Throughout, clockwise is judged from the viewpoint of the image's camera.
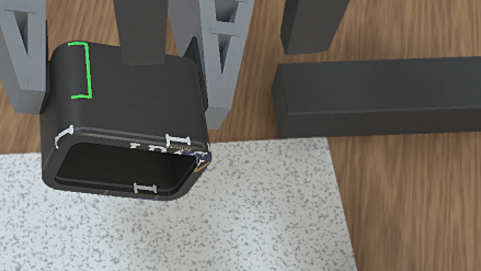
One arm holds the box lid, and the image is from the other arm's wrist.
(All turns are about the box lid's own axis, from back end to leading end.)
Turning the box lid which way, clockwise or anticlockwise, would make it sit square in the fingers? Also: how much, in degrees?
Anticlockwise, 4 degrees
